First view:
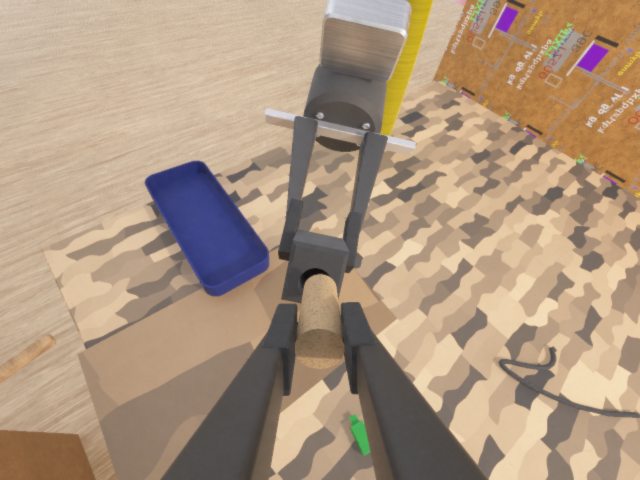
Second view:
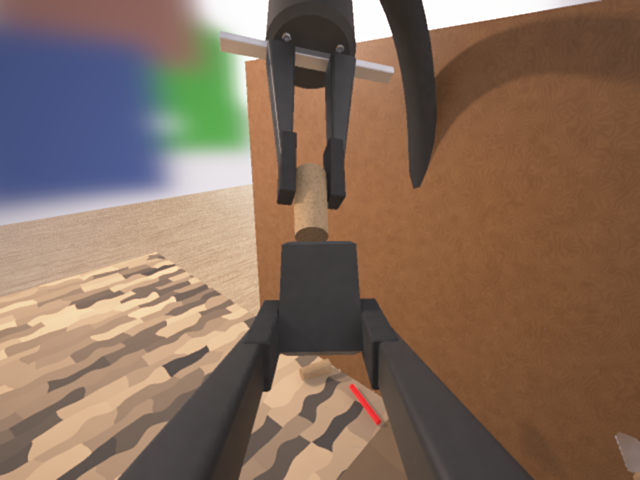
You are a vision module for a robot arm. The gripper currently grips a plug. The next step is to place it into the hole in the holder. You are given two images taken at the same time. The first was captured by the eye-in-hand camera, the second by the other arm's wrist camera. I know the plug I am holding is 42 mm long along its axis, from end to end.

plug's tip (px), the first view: [320, 288]
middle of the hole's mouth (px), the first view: [315, 284]
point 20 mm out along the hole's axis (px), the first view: [314, 298]
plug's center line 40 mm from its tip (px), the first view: [319, 345]
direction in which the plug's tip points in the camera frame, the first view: [0.01, -0.37, 0.93]
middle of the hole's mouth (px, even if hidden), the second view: [316, 256]
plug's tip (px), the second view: [311, 236]
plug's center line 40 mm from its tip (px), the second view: [309, 178]
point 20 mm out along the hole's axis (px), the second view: [316, 218]
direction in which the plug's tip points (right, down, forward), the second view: [0.04, 0.82, -0.57]
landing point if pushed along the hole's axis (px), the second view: [311, 255]
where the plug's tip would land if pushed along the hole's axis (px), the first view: [320, 282]
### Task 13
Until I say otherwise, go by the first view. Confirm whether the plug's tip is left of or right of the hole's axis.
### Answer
right
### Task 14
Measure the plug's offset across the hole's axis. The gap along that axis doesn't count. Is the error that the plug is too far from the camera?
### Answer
No
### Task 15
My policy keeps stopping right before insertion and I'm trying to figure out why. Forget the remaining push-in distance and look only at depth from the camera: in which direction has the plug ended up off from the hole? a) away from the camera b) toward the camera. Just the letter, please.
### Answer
b
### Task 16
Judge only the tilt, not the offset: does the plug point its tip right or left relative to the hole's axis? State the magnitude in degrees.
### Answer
right, 1 degree
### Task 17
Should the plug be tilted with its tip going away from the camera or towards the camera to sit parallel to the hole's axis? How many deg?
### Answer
away, 11 degrees
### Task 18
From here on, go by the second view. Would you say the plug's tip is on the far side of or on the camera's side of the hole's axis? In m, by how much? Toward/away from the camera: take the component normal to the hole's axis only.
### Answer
camera's side, 0.0013 m
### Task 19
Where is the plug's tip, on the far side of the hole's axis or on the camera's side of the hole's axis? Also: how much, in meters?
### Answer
camera's side, 0.0013 m
